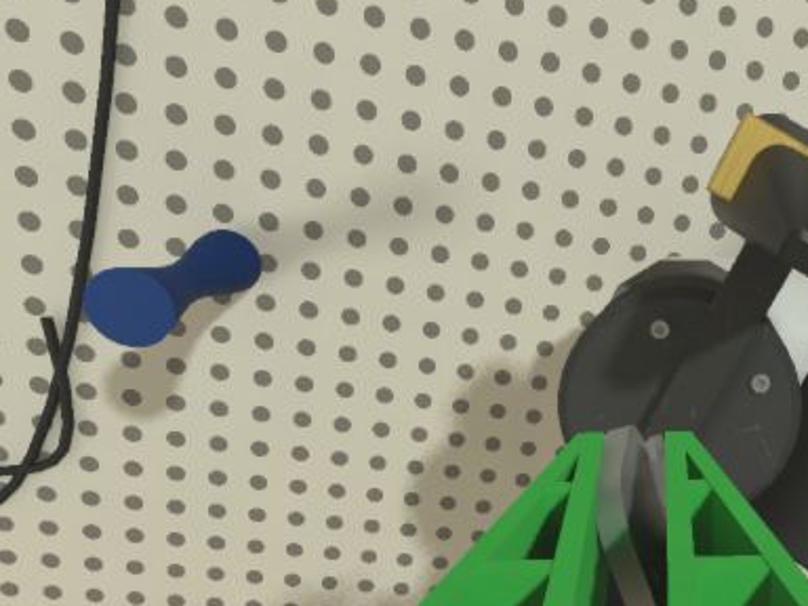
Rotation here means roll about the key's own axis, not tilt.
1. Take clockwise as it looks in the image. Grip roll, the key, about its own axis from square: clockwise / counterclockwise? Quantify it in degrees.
16 degrees counterclockwise
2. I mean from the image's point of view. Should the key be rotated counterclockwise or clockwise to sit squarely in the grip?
Clockwise
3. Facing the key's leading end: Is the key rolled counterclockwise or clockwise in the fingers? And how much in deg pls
16 degrees clockwise
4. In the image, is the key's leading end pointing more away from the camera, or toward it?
Away
